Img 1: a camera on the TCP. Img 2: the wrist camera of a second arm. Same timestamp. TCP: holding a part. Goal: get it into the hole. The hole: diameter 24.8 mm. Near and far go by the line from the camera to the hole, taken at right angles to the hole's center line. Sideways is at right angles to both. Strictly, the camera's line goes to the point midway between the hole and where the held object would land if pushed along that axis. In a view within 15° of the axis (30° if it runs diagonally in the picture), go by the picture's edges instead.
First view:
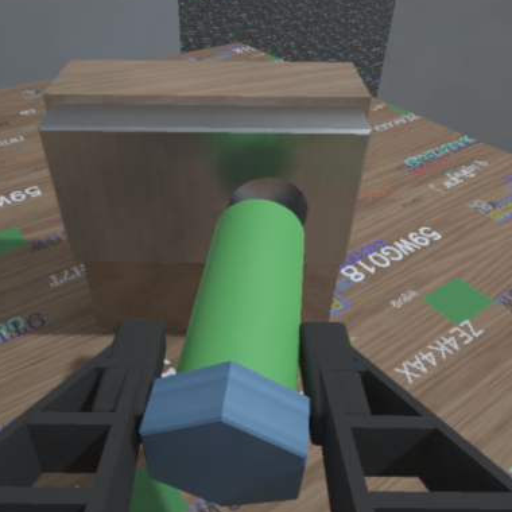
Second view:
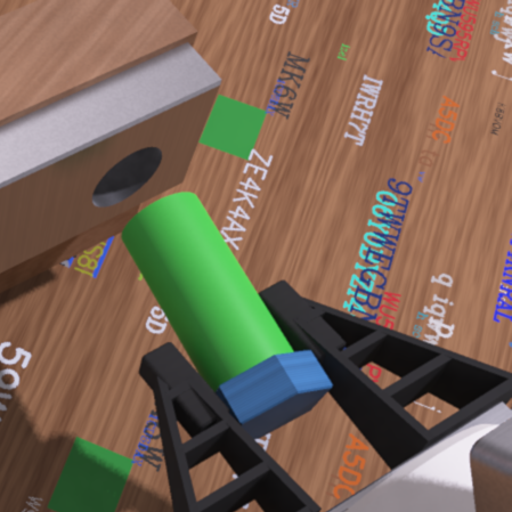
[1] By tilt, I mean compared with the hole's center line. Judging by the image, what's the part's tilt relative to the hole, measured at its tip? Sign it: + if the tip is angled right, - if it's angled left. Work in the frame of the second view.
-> 7°
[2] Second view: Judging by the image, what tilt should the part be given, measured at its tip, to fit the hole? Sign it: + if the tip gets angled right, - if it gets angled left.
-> -7°
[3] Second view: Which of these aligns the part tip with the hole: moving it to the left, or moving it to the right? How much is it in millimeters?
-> 0 mm
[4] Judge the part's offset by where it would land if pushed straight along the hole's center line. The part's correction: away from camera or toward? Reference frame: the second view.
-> Away from the camera.
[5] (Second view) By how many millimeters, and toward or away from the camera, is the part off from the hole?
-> 6 mm toward the camera.
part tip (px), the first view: [259, 236]
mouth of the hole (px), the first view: [267, 213]
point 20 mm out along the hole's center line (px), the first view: [270, 254]
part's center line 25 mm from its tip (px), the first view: [248, 303]
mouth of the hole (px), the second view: [127, 177]
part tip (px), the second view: [159, 219]
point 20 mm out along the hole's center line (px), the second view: [167, 227]
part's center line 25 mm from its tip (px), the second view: [202, 291]
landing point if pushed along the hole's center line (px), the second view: [121, 171]
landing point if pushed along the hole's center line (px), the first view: [257, 199]
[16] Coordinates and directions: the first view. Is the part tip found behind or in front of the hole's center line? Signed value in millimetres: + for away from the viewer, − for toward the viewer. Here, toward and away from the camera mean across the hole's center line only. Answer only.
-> -5
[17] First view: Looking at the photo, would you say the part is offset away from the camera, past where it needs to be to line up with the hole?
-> No
